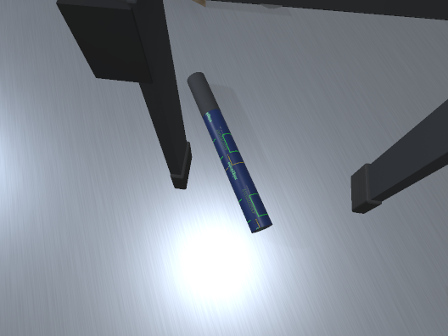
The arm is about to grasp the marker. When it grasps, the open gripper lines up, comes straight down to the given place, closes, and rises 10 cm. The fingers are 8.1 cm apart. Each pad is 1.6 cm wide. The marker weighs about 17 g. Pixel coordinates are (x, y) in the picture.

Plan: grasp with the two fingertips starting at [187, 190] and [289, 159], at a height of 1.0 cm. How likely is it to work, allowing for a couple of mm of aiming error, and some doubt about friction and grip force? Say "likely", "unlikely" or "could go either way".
could go either way
